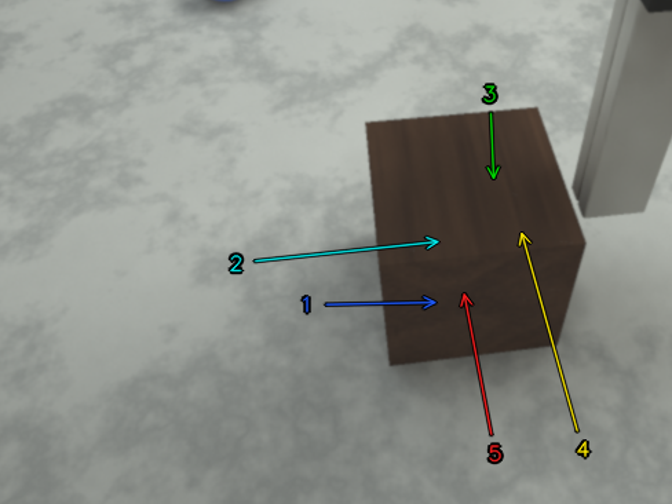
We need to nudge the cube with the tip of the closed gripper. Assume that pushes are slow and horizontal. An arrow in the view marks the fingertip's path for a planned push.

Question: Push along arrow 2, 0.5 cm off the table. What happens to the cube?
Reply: It slides, and turns clockwise by about 25° (seen from above).
